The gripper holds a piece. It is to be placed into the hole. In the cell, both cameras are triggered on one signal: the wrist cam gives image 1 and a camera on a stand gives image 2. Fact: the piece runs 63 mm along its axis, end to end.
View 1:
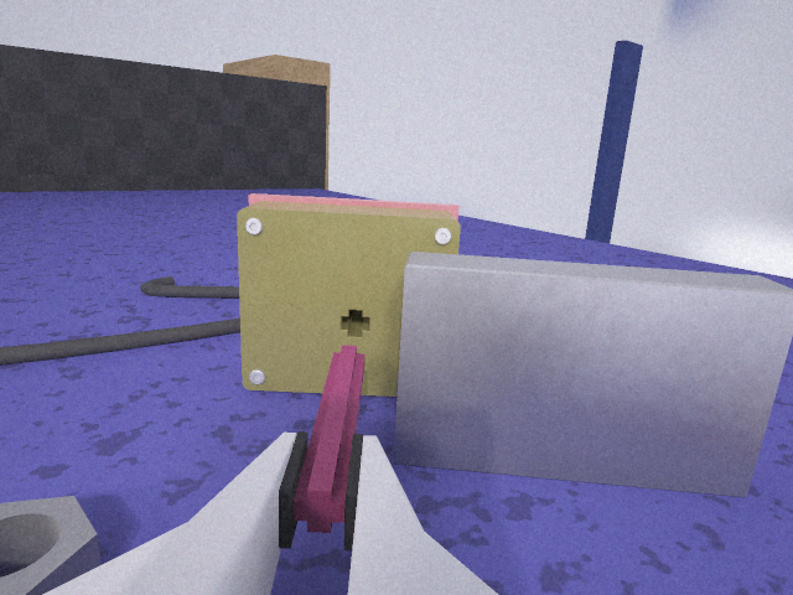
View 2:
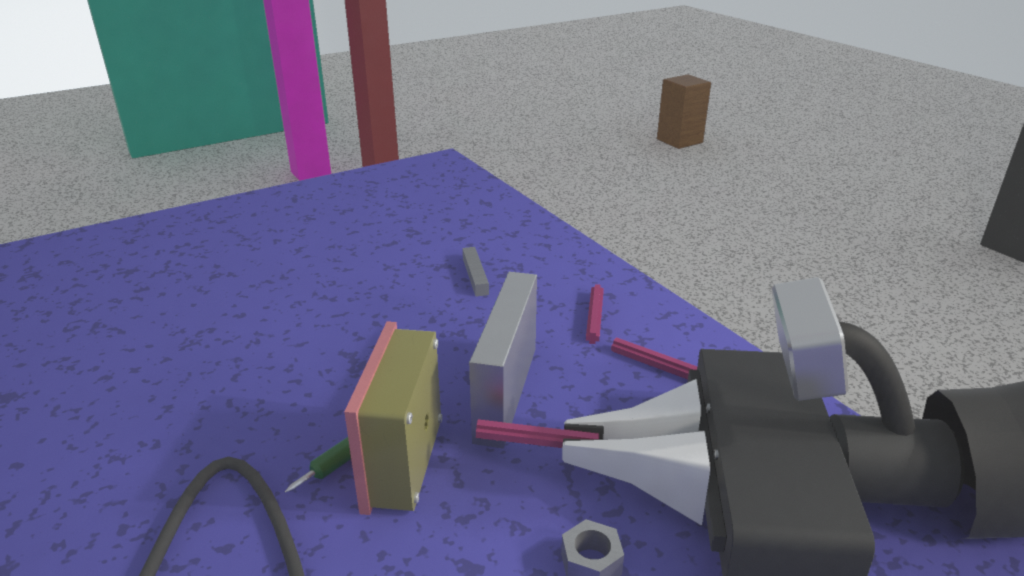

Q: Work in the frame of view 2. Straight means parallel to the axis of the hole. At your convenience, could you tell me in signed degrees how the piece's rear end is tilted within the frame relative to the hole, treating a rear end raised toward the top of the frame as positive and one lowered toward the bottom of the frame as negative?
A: -2°
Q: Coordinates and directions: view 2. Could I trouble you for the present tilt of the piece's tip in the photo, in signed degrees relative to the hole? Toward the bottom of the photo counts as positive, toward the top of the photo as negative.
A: -2°
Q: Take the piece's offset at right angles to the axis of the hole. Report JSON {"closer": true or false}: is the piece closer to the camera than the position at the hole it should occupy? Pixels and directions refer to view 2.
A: {"closer": false}
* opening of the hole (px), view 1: (355, 323)
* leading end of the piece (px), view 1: (349, 359)
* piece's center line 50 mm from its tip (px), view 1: (327, 467)
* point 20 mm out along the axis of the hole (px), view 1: (350, 345)
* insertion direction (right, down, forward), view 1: [-0.01, -0.29, 0.96]
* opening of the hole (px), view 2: (426, 422)
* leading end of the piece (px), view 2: (477, 428)
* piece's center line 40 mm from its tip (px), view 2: (553, 437)
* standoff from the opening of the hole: 26.7 mm
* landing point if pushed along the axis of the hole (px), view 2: (426, 424)
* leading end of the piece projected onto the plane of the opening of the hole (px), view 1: (355, 328)
